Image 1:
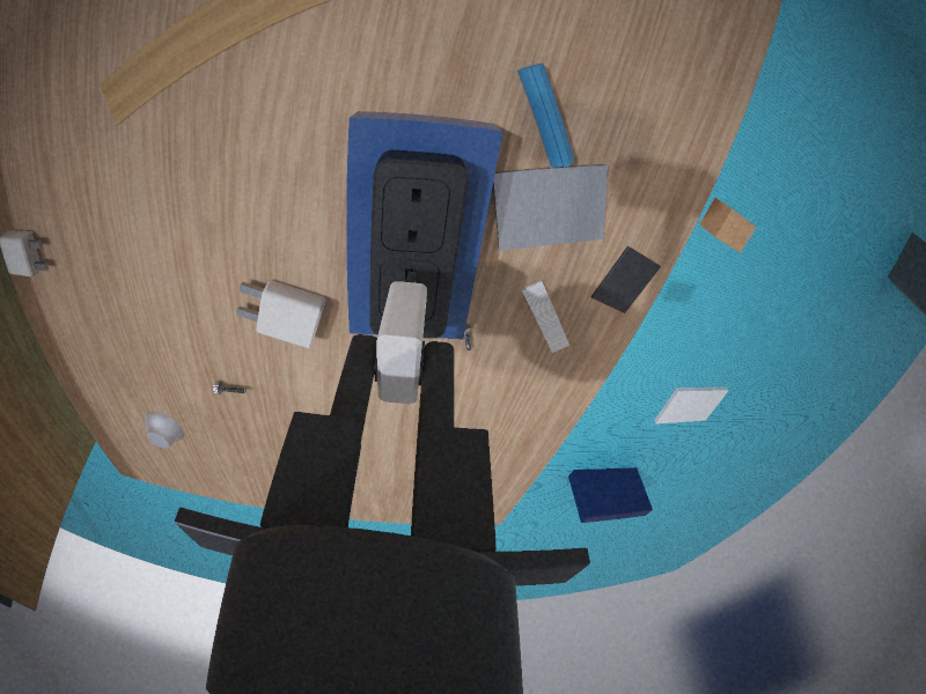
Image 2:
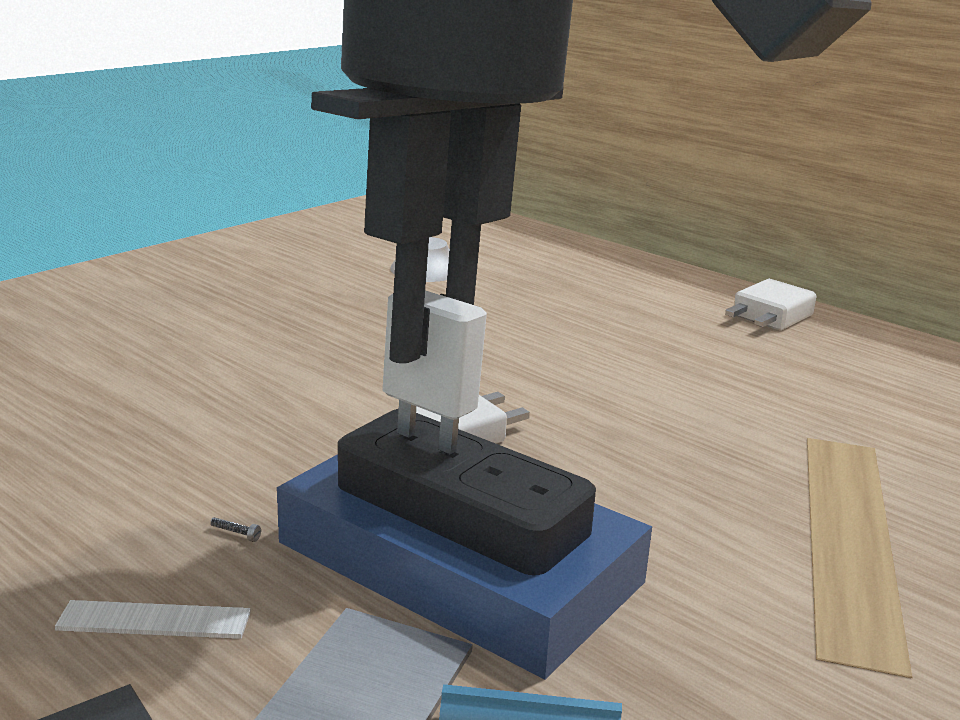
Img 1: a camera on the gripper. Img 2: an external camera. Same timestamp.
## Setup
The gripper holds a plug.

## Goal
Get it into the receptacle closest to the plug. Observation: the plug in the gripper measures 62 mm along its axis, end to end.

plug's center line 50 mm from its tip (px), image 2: (434, 330)
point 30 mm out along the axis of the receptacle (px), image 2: (430, 380)
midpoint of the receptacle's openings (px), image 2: (428, 444)
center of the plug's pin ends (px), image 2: (426, 443)
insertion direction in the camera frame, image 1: [-0.09, -0.65, 0.75]
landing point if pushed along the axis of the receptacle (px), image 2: (426, 445)
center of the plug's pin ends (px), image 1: (410, 293)
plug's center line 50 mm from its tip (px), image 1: (400, 355)

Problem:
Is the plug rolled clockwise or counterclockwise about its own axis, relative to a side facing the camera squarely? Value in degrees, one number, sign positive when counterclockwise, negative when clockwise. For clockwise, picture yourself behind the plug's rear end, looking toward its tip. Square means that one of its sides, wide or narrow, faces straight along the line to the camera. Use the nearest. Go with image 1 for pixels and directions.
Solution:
5
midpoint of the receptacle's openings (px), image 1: (408, 291)
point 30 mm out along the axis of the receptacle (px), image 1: (406, 325)
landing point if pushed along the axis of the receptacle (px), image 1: (410, 292)

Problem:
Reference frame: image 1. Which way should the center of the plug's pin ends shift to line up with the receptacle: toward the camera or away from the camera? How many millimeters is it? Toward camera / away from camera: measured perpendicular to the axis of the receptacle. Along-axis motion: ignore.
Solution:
0 mm

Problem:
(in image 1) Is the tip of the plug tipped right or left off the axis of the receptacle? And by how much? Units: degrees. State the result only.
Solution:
right, 4 deg

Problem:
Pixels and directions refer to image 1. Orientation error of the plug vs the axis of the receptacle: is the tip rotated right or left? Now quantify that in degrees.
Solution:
right, 4 deg
